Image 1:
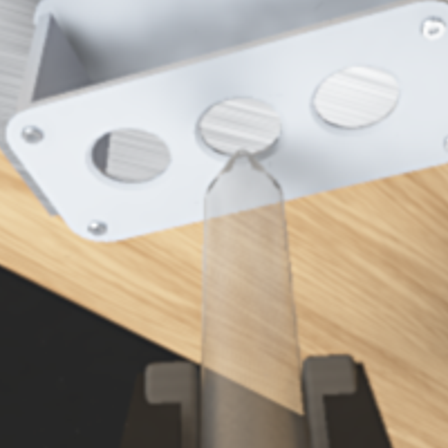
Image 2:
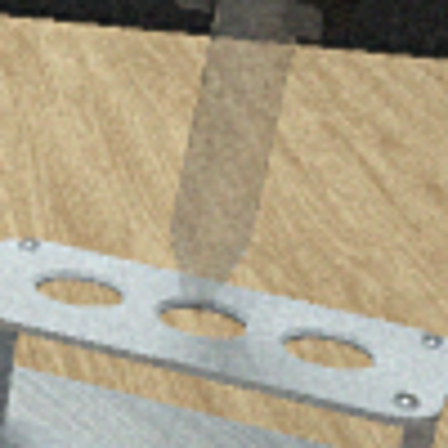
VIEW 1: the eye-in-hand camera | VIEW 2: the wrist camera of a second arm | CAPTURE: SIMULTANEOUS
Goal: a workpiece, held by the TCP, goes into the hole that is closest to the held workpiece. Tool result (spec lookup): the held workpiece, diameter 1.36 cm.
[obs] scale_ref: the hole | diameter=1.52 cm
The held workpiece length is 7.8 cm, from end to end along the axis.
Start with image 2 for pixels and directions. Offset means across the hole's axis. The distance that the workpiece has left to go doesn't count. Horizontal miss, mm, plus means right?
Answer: -1.7 mm
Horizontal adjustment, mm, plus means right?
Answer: 1.7 mm
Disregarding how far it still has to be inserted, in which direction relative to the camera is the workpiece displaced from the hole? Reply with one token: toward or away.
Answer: toward
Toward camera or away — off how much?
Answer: 3.2 mm toward the camera.
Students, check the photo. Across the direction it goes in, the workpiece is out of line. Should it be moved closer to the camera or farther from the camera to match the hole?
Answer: Farther
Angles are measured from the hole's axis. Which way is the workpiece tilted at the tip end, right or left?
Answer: Left
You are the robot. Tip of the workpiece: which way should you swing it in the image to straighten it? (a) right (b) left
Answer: a
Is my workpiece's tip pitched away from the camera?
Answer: No.
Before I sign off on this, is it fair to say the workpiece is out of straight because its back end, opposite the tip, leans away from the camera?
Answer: Yes
